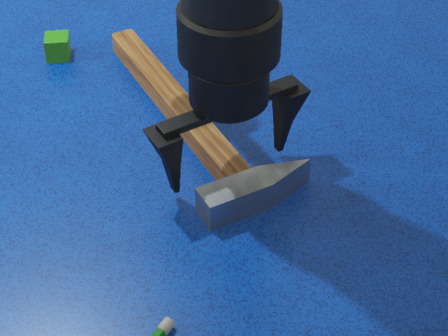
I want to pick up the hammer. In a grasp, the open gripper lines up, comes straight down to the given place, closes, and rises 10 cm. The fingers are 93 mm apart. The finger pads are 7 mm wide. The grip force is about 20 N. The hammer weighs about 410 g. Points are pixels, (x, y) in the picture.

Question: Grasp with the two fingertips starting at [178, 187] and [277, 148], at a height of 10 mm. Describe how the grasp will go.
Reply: It's held firmly, and lifts cleanly.
